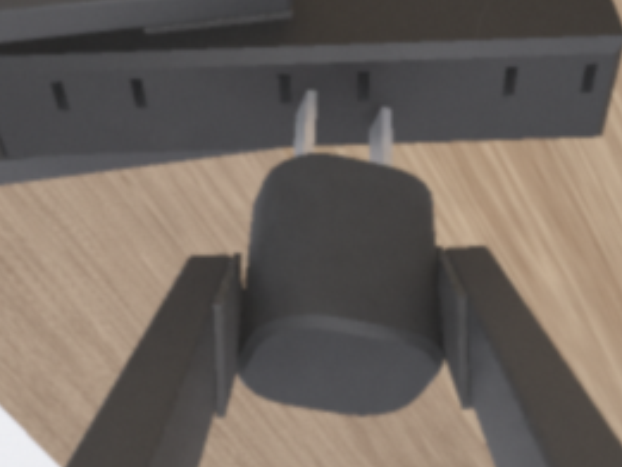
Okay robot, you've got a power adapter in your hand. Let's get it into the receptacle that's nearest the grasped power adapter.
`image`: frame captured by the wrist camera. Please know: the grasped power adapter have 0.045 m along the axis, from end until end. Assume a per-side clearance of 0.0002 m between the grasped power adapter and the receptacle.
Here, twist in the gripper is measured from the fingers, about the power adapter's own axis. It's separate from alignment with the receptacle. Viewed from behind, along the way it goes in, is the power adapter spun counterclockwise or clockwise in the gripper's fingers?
clockwise
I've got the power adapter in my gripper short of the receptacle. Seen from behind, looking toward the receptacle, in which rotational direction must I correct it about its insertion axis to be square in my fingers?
Counter-clockwise
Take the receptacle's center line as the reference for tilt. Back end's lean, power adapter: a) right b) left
b
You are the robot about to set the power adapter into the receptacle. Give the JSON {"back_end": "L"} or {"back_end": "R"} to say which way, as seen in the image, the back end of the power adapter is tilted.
{"back_end": "L"}
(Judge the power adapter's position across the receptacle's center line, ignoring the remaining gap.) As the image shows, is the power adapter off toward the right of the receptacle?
Yes
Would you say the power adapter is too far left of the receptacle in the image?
No
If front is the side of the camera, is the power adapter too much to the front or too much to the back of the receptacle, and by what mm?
Too much to the back, 4.9 mm.
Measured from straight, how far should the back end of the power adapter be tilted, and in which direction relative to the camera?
1.5°, toward the camera
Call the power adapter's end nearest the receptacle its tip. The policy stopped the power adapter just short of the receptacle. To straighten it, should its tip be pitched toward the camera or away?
Its tip should be pitched away from the camera.
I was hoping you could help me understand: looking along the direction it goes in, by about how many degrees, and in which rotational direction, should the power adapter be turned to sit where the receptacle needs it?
19.0° counterclockwise
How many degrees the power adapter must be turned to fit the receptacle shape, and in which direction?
19.0° counterclockwise
